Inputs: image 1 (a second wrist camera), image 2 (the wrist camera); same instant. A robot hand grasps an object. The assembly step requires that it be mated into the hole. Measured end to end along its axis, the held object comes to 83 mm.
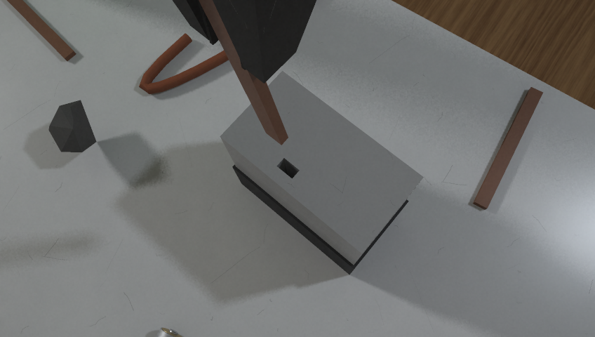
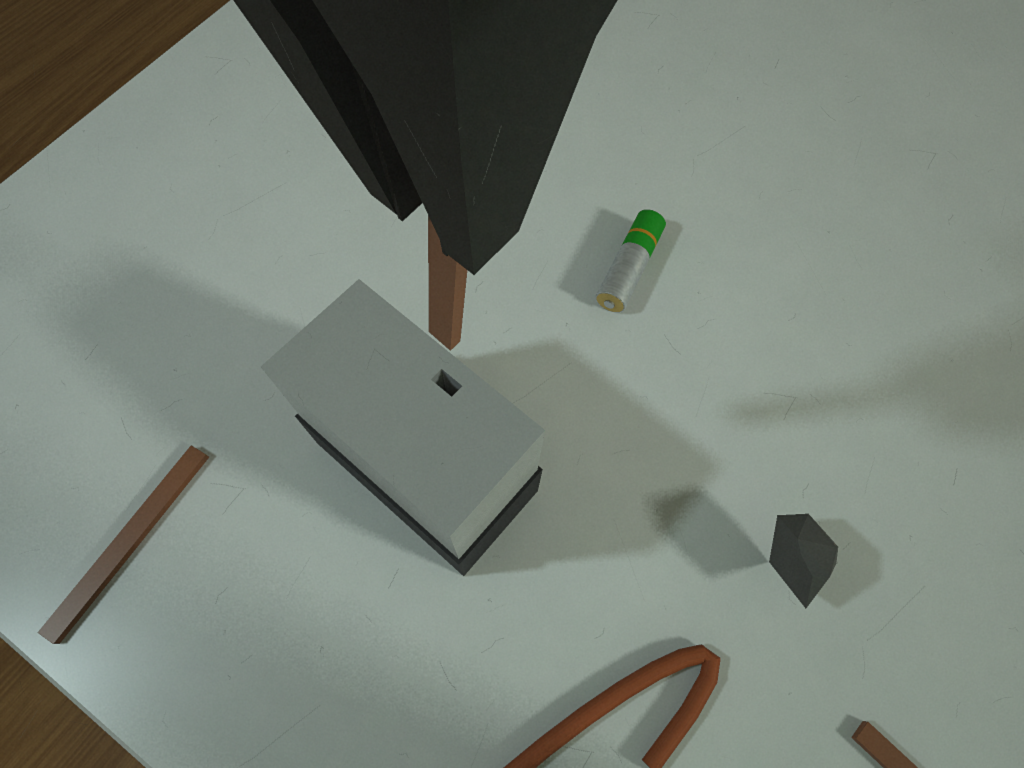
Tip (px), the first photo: (277, 135)
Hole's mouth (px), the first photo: (288, 168)
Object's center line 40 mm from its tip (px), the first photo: (252, 81)
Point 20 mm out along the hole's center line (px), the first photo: (285, 152)
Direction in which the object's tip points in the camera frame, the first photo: [0.13, 0.32, 0.94]
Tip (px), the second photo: (444, 336)
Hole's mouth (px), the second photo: (446, 382)
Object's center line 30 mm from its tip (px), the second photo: (447, 276)
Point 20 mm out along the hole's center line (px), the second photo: (441, 354)
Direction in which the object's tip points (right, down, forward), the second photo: [-0.13, 0.35, 0.93]
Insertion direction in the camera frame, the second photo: [-0.03, 0.37, 0.93]
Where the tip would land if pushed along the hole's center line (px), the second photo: (453, 387)
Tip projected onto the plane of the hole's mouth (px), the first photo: (283, 164)
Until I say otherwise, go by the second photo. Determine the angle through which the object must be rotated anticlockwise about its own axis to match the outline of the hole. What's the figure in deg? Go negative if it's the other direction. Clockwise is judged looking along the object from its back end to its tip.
0
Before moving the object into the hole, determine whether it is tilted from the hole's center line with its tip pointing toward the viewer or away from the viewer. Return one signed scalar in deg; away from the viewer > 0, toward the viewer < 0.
+2
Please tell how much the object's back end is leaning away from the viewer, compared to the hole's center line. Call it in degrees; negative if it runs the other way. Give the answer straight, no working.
-2
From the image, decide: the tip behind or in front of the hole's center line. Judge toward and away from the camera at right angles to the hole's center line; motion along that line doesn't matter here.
In front
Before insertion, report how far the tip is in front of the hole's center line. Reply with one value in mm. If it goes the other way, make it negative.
+2
